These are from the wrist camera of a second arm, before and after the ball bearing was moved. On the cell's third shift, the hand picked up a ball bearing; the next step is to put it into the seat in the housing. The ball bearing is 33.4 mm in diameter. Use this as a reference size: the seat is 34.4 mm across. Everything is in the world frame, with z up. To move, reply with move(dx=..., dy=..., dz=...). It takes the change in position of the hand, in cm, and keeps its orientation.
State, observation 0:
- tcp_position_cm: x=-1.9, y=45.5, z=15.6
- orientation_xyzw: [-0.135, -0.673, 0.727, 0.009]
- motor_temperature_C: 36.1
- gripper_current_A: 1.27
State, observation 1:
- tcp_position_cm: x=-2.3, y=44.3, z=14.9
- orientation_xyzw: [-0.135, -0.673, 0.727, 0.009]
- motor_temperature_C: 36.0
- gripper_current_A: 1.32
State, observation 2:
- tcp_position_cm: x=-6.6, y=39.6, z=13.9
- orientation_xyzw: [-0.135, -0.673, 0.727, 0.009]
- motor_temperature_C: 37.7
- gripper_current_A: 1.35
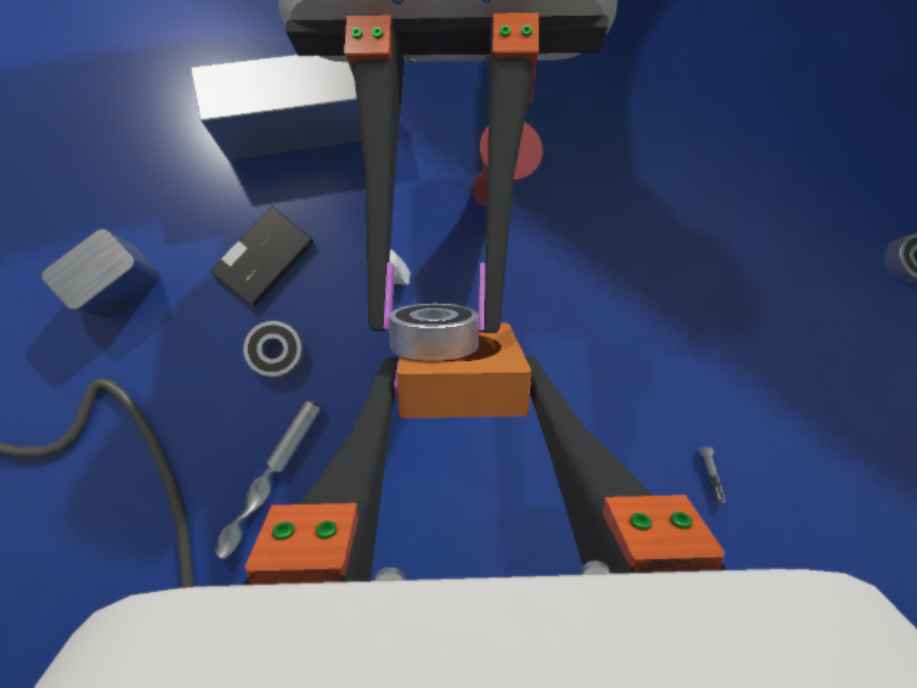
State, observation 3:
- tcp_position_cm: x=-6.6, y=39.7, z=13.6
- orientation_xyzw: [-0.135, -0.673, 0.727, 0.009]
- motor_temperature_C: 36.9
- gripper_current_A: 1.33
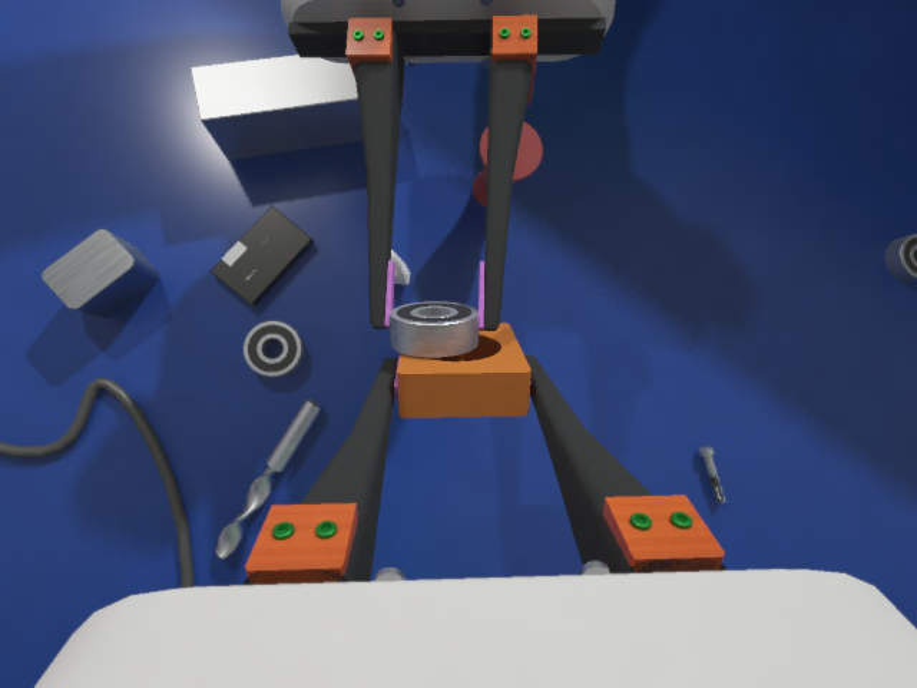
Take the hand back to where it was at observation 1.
move(dx=4.3, dy=4.6, dz=1.3)
